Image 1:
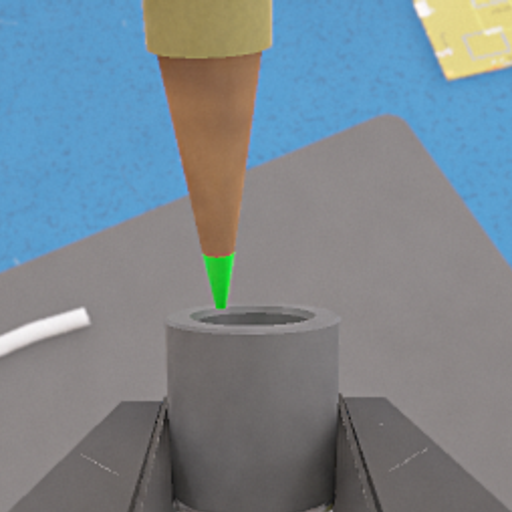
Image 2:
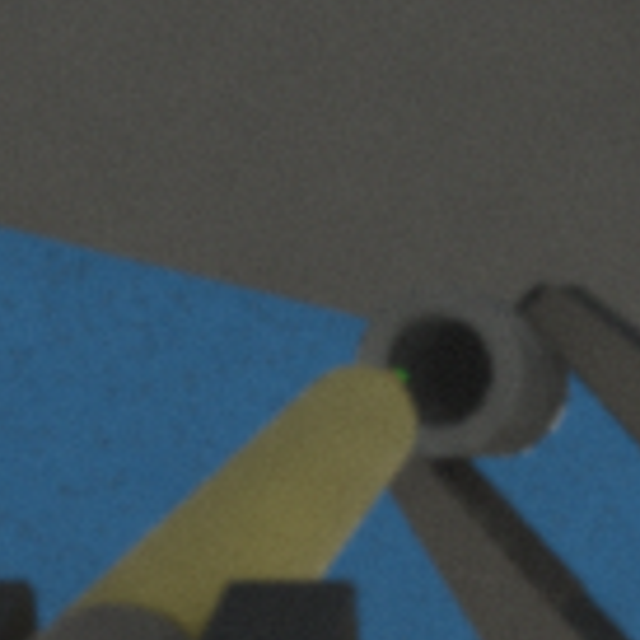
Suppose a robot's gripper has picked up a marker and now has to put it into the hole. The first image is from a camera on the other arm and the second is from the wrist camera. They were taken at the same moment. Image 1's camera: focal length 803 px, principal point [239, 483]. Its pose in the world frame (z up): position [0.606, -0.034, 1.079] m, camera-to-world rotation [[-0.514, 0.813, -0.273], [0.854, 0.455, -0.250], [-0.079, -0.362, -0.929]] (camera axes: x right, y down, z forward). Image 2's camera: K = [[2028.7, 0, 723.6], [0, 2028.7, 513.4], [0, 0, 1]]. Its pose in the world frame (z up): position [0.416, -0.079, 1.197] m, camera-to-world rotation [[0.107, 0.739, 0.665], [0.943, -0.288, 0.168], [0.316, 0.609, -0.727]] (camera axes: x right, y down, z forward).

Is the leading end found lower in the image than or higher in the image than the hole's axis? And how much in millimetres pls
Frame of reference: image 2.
1.3 mm lower
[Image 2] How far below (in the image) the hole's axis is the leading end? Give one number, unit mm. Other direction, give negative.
1.3
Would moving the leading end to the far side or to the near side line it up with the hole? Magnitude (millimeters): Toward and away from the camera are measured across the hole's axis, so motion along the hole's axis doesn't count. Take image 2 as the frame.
4.4 mm to the near side
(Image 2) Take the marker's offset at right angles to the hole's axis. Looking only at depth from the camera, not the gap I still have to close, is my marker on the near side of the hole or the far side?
It's on the far side.
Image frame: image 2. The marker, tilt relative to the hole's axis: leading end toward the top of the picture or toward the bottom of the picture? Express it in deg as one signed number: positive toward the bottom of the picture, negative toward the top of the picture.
-11
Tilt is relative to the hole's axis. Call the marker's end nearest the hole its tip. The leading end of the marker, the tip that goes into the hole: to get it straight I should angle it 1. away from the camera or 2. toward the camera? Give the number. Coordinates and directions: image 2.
2
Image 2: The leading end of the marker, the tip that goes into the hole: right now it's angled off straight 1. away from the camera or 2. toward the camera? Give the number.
1
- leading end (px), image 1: [220, 307]
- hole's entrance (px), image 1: [252, 315]
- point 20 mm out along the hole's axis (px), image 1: [251, 132]
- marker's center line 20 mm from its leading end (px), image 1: [213, 134]
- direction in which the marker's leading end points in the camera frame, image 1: [0.03, 0.79, 0.61]
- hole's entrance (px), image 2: [435, 370]
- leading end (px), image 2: [398, 376]
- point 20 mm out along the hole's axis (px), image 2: [376, 362]
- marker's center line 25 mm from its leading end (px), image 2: [362, 417]
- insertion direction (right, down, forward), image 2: [0.19, -0.02, 0.98]
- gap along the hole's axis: 0.6 mm
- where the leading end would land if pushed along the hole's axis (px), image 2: [399, 376]
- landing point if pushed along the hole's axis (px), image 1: [220, 312]
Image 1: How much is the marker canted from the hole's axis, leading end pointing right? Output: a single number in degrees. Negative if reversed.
1
